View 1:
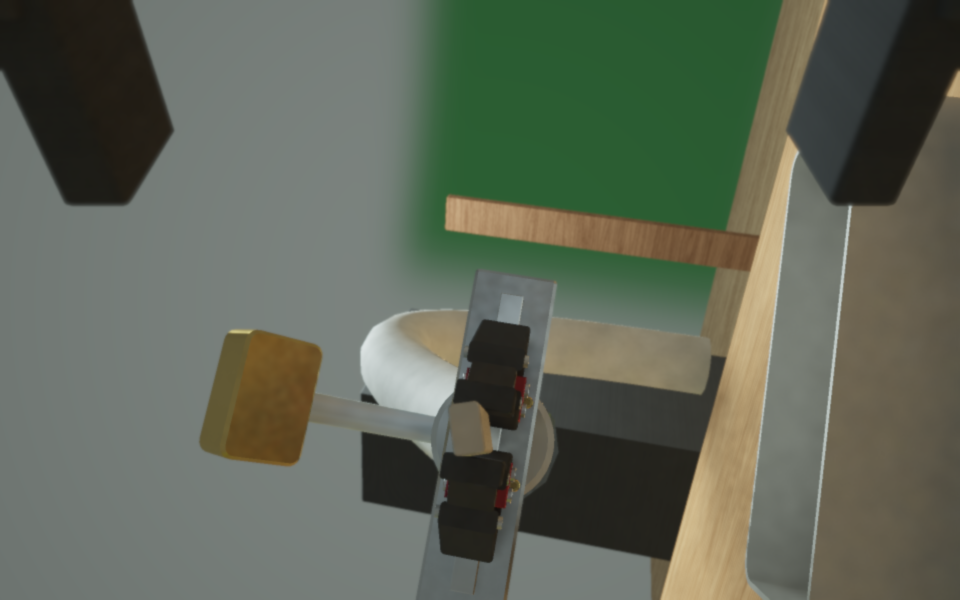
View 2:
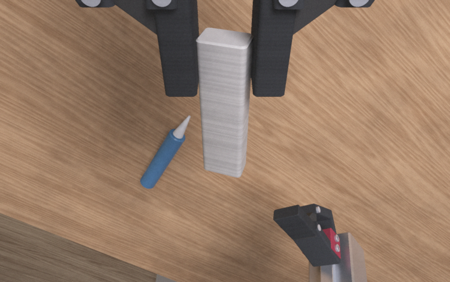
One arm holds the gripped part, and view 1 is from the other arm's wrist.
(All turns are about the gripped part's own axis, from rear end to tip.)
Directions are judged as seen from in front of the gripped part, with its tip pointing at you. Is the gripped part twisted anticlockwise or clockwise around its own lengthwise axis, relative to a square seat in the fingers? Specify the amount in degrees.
18° anticlockwise

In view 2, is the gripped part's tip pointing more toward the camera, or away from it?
away
